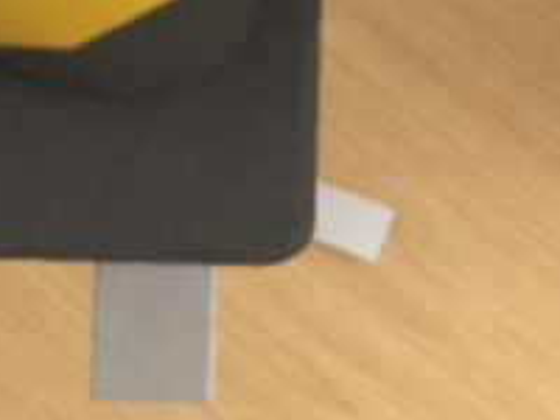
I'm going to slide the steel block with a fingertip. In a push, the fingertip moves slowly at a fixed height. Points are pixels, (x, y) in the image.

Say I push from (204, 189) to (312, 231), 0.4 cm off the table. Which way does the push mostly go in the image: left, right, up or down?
right

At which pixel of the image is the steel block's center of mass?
(339, 218)

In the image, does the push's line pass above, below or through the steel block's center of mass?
Below it

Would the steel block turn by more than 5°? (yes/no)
yes
